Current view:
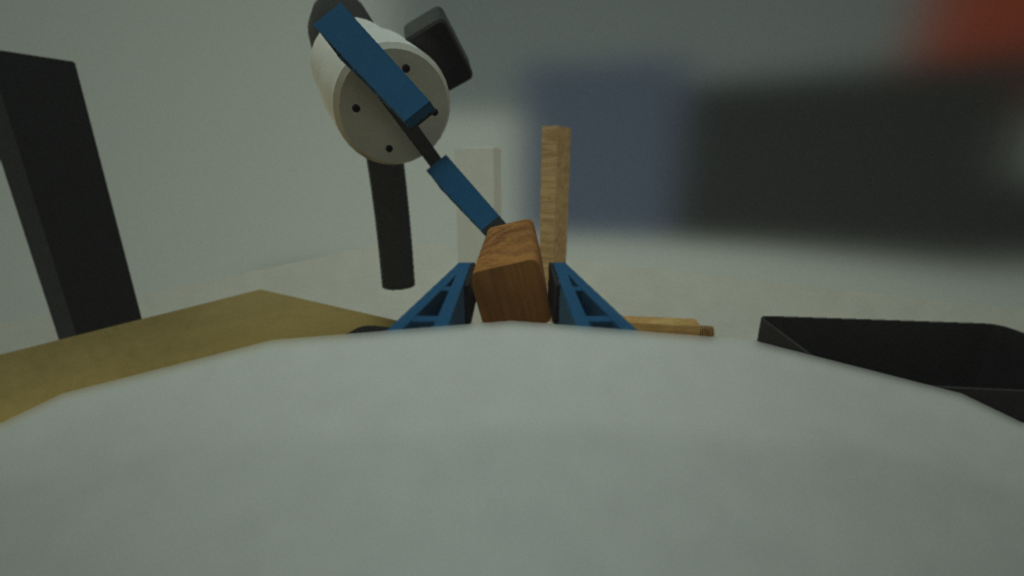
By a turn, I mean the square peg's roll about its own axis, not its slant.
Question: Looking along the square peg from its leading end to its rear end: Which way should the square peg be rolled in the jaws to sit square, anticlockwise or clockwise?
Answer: Anticlockwise

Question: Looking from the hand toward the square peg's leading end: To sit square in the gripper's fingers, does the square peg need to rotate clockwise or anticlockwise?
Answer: Clockwise

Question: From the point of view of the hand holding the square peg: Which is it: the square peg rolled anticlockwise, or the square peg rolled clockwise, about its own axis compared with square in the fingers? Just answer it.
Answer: Anticlockwise

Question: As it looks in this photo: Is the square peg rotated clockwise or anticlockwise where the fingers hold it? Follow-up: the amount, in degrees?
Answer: Anticlockwise, 14 deg
